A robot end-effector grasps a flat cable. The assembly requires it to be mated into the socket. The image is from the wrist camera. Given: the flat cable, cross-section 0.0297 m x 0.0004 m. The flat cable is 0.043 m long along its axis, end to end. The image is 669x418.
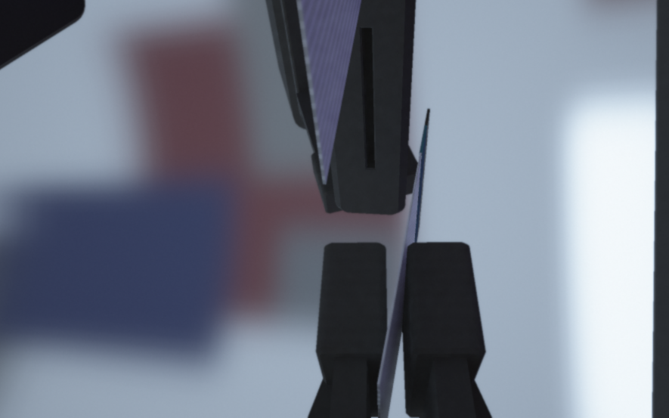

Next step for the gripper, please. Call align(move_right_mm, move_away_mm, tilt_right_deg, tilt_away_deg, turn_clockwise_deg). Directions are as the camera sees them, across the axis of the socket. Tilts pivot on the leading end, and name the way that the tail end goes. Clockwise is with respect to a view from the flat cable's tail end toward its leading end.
align(-10.3, -8.3, 6, 1, 0)
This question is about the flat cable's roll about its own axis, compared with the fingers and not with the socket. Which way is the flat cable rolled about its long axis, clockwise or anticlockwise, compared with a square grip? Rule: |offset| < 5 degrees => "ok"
ok
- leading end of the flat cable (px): (422, 174)
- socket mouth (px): (368, 108)
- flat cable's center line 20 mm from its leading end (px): (406, 269)
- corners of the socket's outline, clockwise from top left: (361, 28), (371, 28), (374, 169), (366, 168)
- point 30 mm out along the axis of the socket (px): (350, 250)
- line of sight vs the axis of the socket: 40 degrees
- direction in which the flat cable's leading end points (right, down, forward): [0.21, -0.73, 0.65]
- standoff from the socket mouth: 7.3 mm
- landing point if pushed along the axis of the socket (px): (423, 146)
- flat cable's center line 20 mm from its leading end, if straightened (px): (421, 271)
